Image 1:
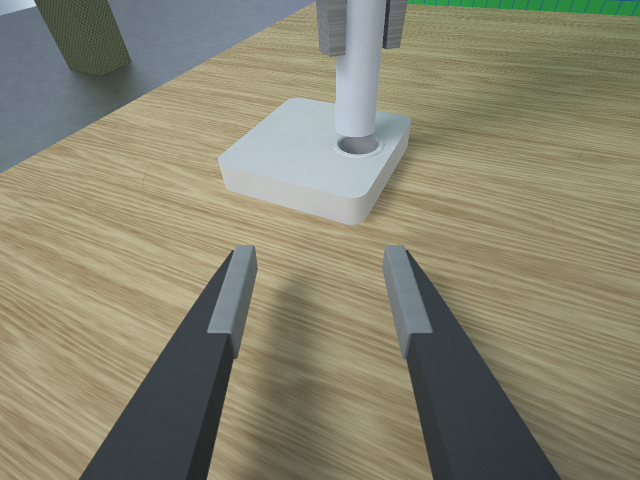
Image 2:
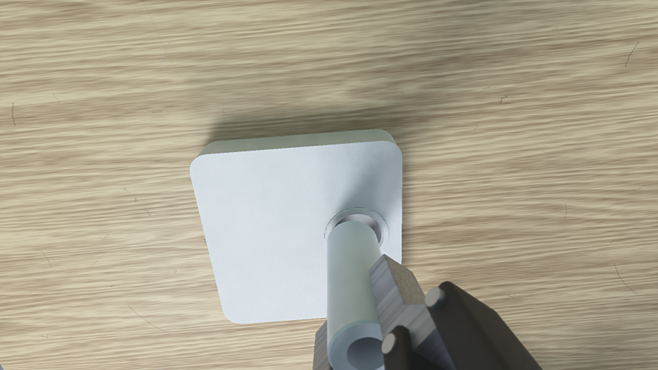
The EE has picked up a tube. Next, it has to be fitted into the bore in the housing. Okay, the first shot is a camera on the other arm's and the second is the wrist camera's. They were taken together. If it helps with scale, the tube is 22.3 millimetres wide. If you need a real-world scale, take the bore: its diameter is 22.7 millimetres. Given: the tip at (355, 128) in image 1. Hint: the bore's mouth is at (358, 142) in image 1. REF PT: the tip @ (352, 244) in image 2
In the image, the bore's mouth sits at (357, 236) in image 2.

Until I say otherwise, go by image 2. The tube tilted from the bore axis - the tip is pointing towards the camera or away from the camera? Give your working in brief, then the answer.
Tip at (352, 244)
50 mm back along its center line: (363, 321)
If it were straight, that would be at (365, 332)
The difference has a component of 10.7 px towards the camera
At about 2.41 px/mm, that's 10.7 / 2.41 = 4.4 mm
Its tail end leans asin(4.4 / 50) = 5° that way, so its tip points away from the camera
Answer: Away
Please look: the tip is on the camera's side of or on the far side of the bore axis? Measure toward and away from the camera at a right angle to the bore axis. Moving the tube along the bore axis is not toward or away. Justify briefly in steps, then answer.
Image 2: tip at (352, 244), bore at (357, 236)
Image 1: tip at (355, 128), bore at (358, 142)
Let g be the gap along the axis, d the offset away from image 2's camera, and s the offset to the right in image 2
s ≈ -2.7 mm
In image 2 it looks 2.6 mm out along the axis: 0.54 g + 0.84 d + 0.01 s = 2.6
In image 1 it looks 7.6 mm out along the axis: 0.87 g - 0.48 d - 0.13 s = 7.6
Solving: g = 7.4 mm, d = -1.6 mm
Answer: Camera's side
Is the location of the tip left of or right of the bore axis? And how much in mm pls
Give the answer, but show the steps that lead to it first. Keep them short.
Tip at (352, 244), bore at (357, 236)
Gap along the axis ≈ 7.5 mm
Pushed straight in, it lands at (350, 234)
Its miss has a component of 6.0 px left
Scale that way ≈ 2.2 px/mm
Offset = 6.0 / 2.2 = 2.7 mm
Answer: Left, 2.7 mm
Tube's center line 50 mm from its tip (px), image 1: (360, 27)
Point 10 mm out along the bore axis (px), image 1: (359, 126)
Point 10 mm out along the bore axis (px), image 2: (359, 249)
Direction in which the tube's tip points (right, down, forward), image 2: [0.00, -0.32, 0.95]
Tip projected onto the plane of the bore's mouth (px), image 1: (354, 140)
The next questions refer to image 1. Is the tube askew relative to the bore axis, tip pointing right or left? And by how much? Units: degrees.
Left, 1°
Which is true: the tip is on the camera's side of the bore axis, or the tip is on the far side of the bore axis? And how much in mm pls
Far side, 2.3 mm
